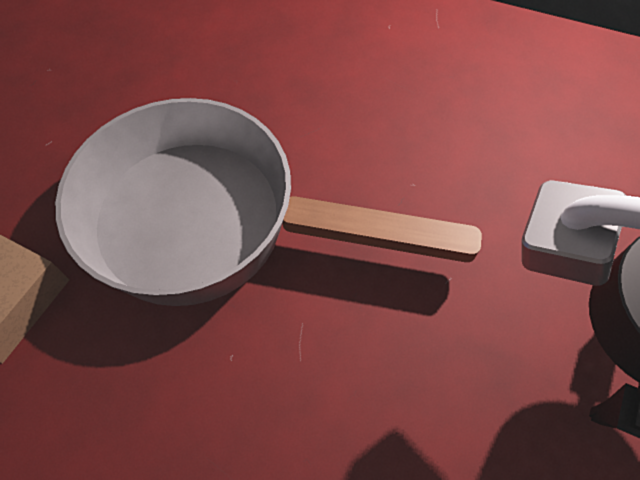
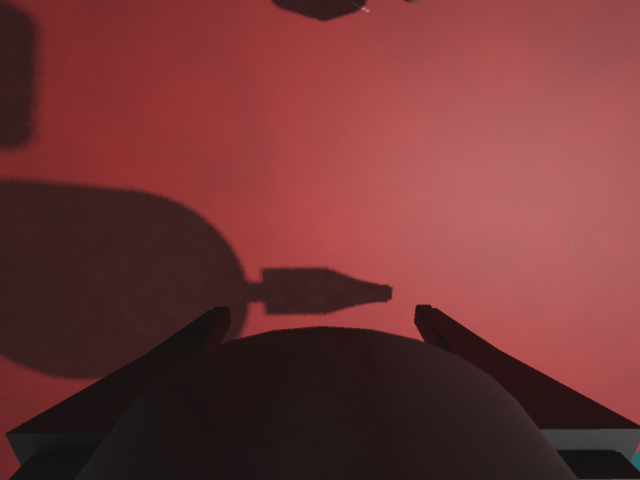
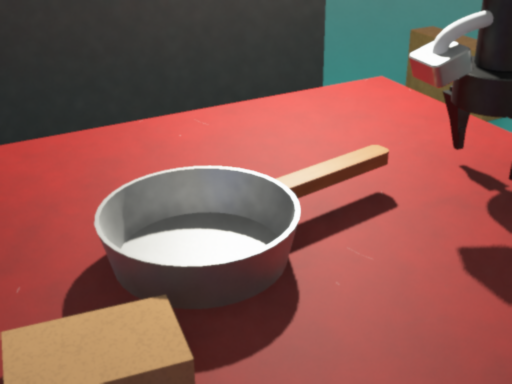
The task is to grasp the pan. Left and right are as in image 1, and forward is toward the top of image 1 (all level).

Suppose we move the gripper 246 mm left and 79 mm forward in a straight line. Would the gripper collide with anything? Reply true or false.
true
